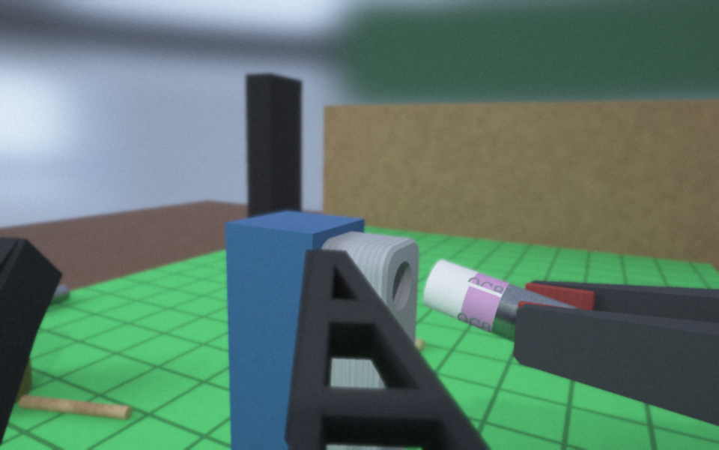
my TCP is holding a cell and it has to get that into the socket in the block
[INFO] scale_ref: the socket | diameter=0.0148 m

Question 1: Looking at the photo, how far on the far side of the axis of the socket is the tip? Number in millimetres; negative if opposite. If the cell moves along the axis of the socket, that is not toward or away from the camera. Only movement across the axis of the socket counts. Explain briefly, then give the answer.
Tip at (433, 282), socket at (402, 285)
Gap along the axis ≈ 9.5 mm
Pushed straight in, it lands at (402, 278)
Its miss has a component of 0.8 px towards the camera
Scale that way ≈ 1.21 px/mm
Offset = 0.8 / 1.21 = 0.7 mm
=> -0.7
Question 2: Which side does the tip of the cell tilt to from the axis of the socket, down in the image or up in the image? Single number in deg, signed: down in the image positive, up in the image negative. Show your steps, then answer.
Tip at (433, 282)
20 mm back along its center line: (501, 308)
If it were straight, that would be at (504, 294)
The difference has a component of 14.7 px down in the image
At about 3.76 px/mm, that's 14.7 / 3.76 = 3.9 mm
Its tail end leans asin(3.9 / 20) = 11° that way, so its tip points up in the image
=> -11
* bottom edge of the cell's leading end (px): (425, 306)
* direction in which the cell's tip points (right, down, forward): [-0.84, -0.29, 0.45]
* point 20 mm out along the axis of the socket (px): (469, 297)
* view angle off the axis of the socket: 69°
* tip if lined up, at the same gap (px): (433, 291)
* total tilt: 11°
